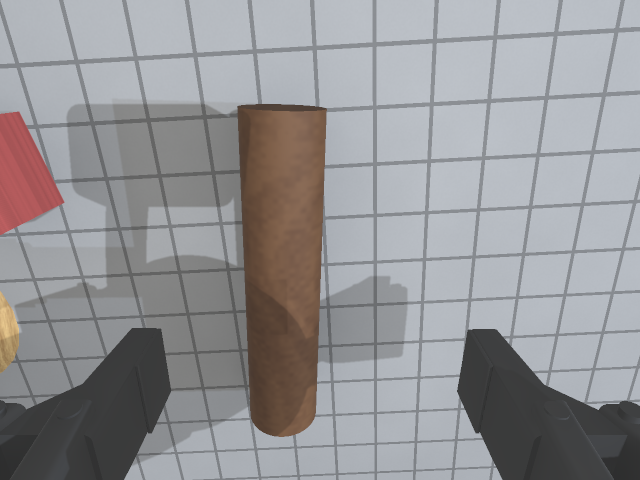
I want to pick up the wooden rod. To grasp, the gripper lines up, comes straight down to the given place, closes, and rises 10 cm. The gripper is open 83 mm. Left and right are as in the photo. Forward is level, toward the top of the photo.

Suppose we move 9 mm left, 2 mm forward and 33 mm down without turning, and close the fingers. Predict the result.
It slips out of the fingers as they lift.

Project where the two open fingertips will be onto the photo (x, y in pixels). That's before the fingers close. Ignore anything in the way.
[171, 296] and [406, 297]
